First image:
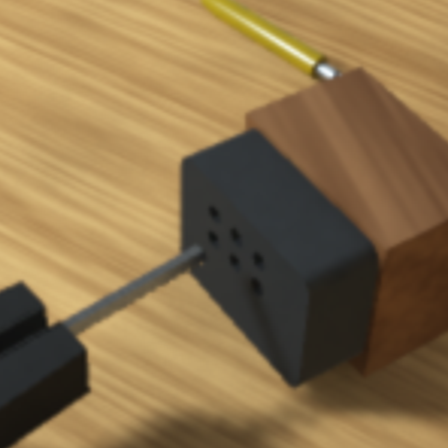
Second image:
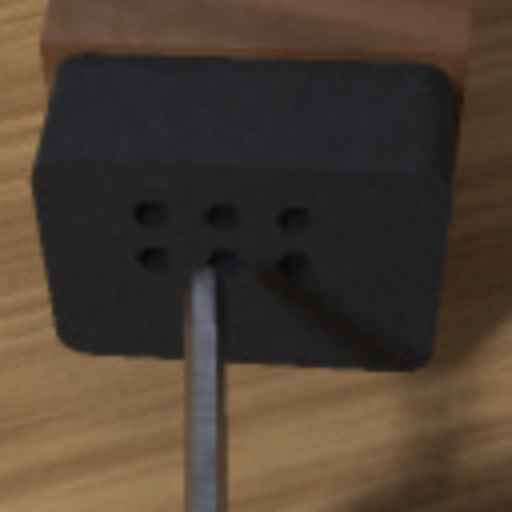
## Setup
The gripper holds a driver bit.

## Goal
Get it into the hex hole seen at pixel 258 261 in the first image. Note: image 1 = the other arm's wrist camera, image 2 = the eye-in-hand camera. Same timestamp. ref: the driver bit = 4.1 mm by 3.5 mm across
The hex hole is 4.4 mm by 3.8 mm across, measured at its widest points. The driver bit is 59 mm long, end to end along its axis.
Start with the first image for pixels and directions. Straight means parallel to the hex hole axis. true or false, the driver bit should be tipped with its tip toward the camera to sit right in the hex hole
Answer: true

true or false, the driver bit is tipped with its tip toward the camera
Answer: false

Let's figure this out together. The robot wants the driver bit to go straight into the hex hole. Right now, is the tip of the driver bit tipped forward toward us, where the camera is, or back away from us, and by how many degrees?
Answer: Back away from us, 4 degrees.

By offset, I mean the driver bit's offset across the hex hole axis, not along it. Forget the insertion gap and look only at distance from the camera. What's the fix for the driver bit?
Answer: Move it toward the camera.

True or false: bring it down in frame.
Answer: True

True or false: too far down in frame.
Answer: False

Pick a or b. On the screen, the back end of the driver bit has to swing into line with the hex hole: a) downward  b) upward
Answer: b
